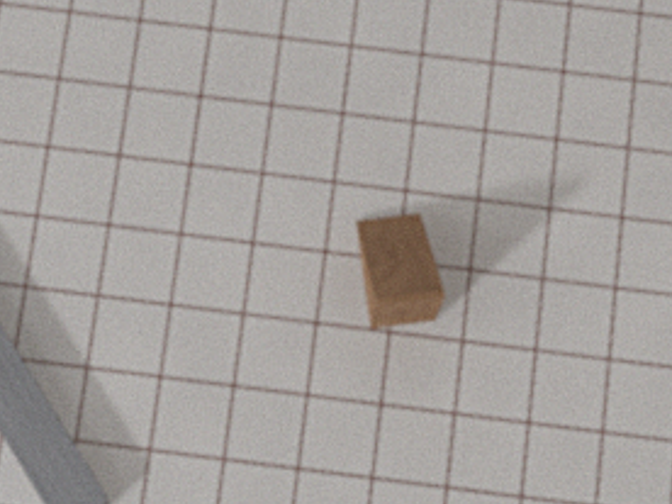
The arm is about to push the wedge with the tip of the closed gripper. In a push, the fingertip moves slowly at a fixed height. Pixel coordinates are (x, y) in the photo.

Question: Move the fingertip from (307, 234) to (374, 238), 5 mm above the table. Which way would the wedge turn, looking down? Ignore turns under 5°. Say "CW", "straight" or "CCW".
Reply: CW
